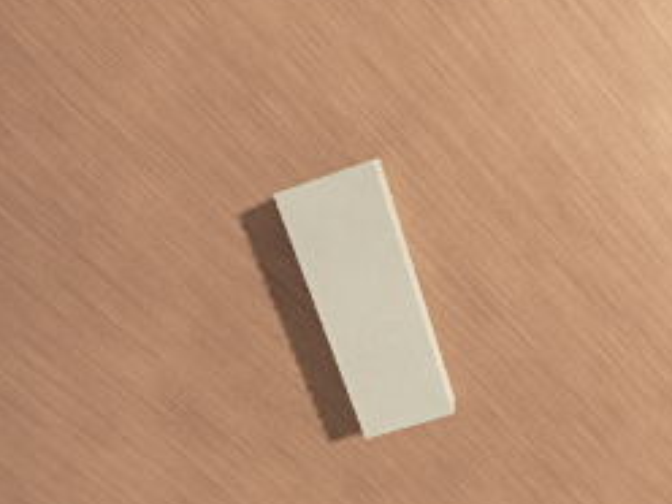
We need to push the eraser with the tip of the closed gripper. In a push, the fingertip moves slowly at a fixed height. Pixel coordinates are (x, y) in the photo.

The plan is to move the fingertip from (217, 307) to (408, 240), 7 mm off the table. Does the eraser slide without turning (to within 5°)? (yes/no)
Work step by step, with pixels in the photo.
In the photo, it goes mostly right.
The center of mass is at (372, 306).
The push's line passes above the center of mass.
Pushing right, above the center of mass, turns it clockwise.
Answer: no
